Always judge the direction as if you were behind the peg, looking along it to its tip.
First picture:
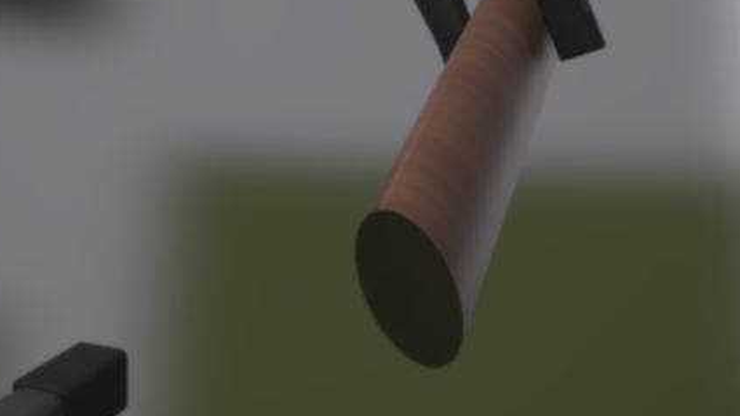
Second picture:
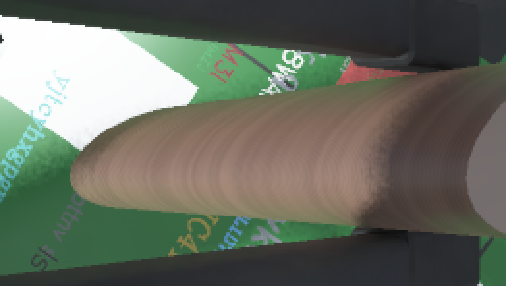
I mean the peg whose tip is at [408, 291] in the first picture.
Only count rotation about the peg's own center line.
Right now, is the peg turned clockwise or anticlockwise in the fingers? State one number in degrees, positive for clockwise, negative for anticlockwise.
-18
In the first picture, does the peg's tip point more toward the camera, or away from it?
toward
